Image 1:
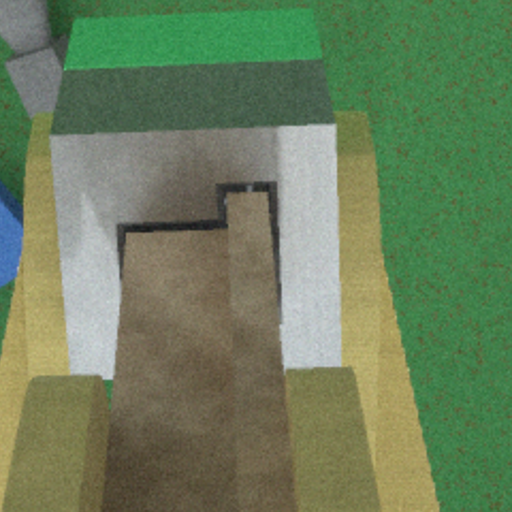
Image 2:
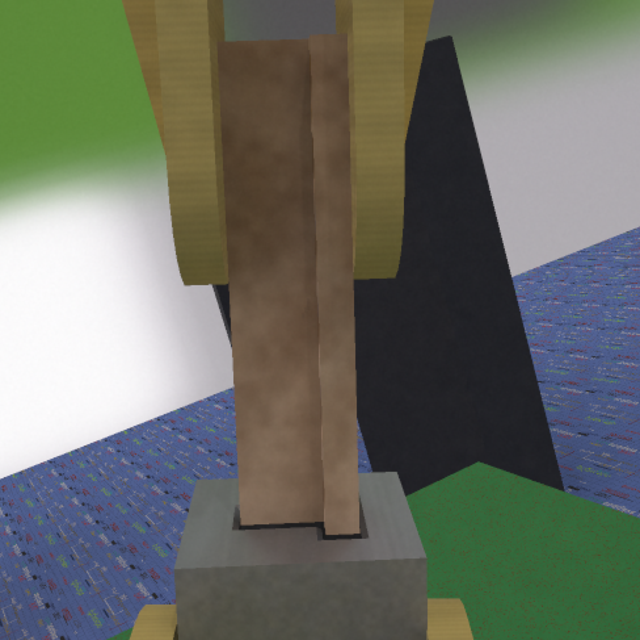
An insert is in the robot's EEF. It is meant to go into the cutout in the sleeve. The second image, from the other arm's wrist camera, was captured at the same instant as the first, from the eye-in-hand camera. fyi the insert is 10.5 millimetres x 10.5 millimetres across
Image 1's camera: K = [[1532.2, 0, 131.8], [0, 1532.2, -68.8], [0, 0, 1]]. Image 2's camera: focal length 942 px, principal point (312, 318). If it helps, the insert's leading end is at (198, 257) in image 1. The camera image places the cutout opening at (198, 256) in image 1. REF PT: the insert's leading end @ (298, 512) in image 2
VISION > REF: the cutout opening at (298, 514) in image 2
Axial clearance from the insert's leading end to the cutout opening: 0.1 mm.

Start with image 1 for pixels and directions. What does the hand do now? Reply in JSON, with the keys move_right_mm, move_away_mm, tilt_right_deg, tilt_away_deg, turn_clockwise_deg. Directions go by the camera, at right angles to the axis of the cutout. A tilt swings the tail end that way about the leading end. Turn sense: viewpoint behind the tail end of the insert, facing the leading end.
{"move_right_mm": 0.0, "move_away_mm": 0.0, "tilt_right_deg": 0, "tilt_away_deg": 0, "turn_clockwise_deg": 0}
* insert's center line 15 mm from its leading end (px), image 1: (199, 376)
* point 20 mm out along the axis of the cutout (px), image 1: (199, 422)
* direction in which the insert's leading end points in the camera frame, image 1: [0.04, -0.31, 0.95]
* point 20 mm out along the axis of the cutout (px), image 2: (290, 300)
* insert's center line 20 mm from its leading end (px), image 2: (290, 299)
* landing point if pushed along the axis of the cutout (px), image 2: (298, 514)
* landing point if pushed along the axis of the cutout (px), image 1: (198, 256)
